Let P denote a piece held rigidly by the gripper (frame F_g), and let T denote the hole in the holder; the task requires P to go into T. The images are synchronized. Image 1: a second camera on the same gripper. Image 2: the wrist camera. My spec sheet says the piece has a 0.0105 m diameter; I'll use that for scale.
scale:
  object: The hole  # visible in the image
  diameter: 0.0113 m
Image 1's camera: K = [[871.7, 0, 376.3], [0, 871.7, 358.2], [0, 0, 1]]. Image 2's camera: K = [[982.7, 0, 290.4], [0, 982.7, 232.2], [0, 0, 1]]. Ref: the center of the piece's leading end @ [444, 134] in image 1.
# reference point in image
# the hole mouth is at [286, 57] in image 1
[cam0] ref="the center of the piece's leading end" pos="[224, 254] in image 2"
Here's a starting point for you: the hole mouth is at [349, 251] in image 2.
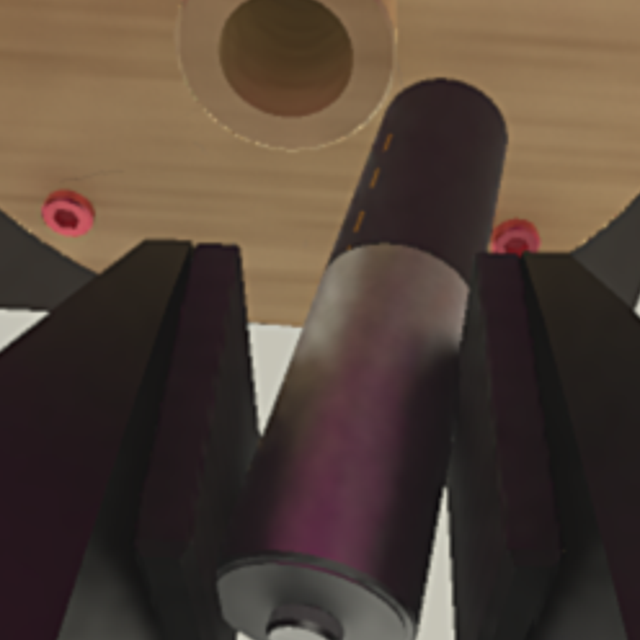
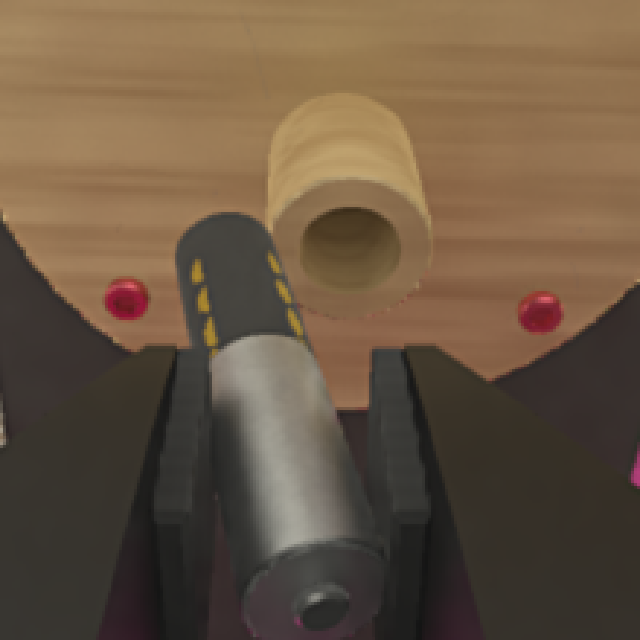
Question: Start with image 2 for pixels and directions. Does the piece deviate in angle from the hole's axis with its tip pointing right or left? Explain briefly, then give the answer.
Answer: Tip at [224, 254]
30 mm back along its center line: [278, 453]
If it were straight, that would be at [201, 455]
The difference has a component of 76.9 px right
At about 12.92 px/mm, that's 76.9 / 12.92 = 6.0 mm
Its tail end leans asin(6.0 / 30) = 12° that way, so its tip points left
So: Left
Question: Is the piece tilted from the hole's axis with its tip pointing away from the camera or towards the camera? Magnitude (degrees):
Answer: 1 deg towards
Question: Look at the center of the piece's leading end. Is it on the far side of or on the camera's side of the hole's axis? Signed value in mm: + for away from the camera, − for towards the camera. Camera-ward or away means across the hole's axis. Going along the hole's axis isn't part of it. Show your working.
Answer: Image 2: tip at [224, 254], hole at [349, 251]
Image 1: tip at [444, 134], hole at [286, 57]
Let g be the gap along the axis, d the offset away from image 2's camera, and s the offset to the right in image 2
s ≈ -13.3 mm
In image 2 it looks -0.9 mm out along the axis: 0.51 g + 0.85 d + 0.1 s = -0.9
In image 1 it looks 3.5 mm out along the axis: 0.47 g - 0.87 d + 0.15 s = 3.5
Solving: g = 6.0 mm, d = -3.1 mm
So: -3.1
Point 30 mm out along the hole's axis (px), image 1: [249, 302]
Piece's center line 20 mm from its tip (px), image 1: [400, 292]
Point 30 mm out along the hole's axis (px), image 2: [367, 435]
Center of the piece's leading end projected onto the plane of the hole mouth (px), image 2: [228, 226]
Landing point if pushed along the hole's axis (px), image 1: [441, 97]
